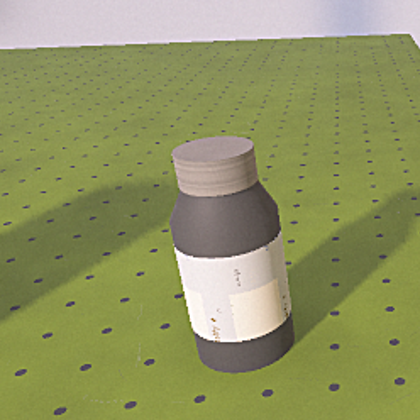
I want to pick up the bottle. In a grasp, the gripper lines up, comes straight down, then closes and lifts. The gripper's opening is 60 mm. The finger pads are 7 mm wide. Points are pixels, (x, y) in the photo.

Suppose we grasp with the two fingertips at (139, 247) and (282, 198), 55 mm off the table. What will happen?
It's held firmly, and lifts cleanly.
